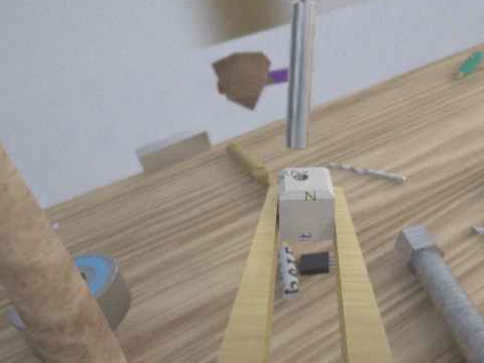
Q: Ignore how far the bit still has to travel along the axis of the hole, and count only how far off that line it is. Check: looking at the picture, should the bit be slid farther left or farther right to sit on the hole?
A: Farther right
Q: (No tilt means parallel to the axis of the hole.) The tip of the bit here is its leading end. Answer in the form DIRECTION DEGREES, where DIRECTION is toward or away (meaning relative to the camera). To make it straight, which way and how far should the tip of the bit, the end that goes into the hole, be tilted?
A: away 15
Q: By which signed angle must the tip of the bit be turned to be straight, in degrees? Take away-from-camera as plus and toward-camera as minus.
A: +15°
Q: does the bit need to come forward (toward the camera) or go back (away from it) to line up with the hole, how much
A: back, 46 mm
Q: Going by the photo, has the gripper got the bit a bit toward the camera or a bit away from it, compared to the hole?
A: A bit toward the camera, 46 mm.
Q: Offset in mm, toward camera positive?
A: 46 mm
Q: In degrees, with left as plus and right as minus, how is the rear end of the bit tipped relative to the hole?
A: -4°
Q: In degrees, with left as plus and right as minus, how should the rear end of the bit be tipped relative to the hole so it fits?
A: +4°
